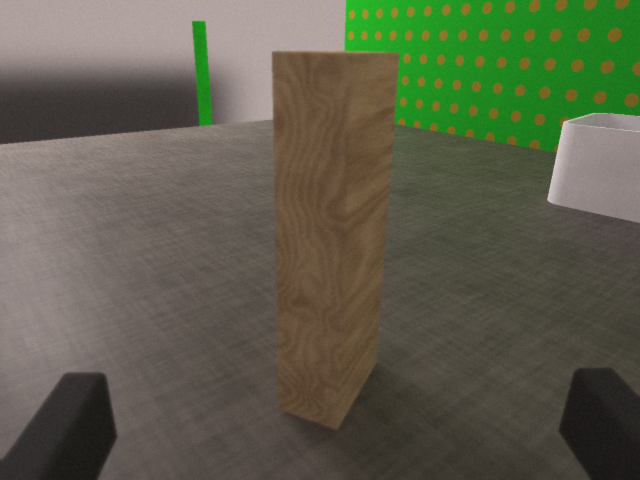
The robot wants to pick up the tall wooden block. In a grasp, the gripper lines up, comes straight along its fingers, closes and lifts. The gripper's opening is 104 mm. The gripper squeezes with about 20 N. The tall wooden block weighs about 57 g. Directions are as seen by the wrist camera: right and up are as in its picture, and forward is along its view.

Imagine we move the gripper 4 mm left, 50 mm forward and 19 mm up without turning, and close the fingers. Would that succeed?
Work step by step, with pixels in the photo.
Open fingertips: (167, 294) and (478, 293)
Their height above the table: 38 mm
Way in: clear.
The fingers overlap it by 22 mm from their tips.
Width at the pads: 29 mm
Once gripped, the pads press on it head-on.
Weight: about 57 g
Center of mass: (335, 241)
The pads can hold that.
Answer: Yes

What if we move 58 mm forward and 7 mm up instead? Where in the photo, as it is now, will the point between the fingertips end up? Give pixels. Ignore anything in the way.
(335, 325)

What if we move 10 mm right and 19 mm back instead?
(403, 438)

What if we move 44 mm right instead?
(534, 402)
